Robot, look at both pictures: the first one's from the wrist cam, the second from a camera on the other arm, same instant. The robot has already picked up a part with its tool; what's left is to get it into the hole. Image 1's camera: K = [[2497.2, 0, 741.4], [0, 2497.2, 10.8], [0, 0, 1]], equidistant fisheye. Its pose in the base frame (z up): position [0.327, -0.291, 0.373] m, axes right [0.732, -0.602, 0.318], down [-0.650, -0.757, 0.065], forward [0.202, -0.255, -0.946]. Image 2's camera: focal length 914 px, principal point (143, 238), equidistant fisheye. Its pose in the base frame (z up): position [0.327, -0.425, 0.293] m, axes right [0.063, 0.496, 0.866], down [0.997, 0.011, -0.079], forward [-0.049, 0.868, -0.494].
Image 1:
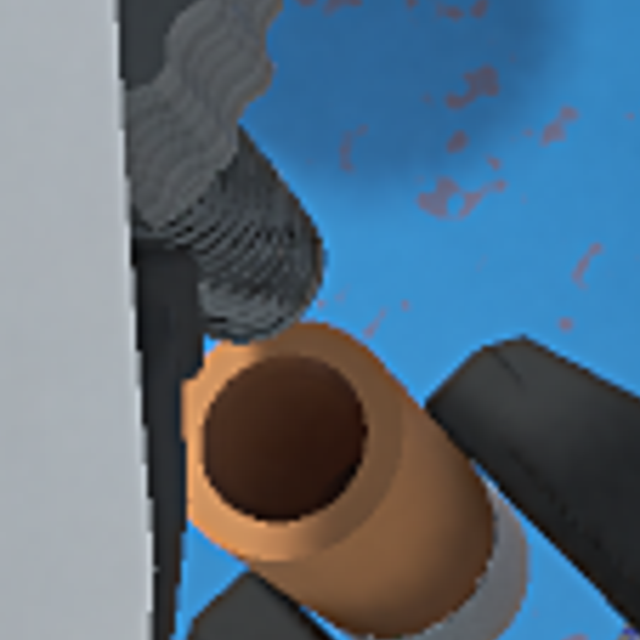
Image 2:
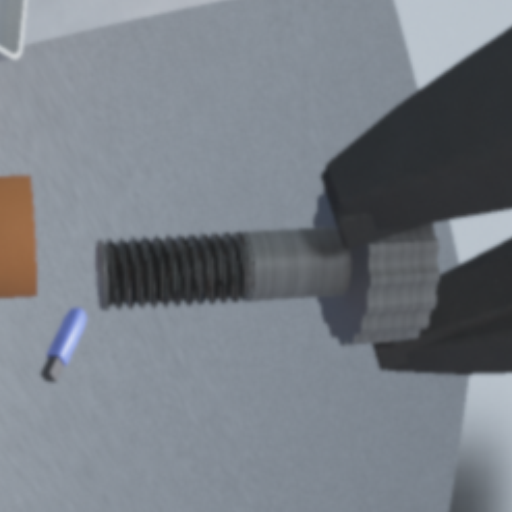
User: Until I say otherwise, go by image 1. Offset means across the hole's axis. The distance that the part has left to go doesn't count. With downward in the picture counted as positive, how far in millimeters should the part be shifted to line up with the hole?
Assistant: +8.0 mm
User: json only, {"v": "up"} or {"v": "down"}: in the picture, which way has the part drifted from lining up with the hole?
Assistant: {"v": "up"}
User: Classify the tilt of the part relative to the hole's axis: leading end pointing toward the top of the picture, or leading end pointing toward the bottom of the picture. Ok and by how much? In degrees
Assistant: 1° up
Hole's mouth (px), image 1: (282, 438)
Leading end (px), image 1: (247, 268)
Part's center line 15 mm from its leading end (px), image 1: (167, 178)
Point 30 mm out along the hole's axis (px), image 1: (107, 276)
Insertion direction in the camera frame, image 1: [0.13, 0.42, 0.90]
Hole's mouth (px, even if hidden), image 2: (32, 235)
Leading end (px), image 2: (98, 275)
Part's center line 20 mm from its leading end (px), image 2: (244, 266)
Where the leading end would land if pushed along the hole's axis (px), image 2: (33, 278)
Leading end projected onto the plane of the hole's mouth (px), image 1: (291, 315)
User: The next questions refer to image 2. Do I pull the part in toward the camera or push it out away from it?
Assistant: Pull it in toward the camera, 5.7 mm.
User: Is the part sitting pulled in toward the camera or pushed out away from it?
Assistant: Pushed out away from the camera, 5.7 mm.
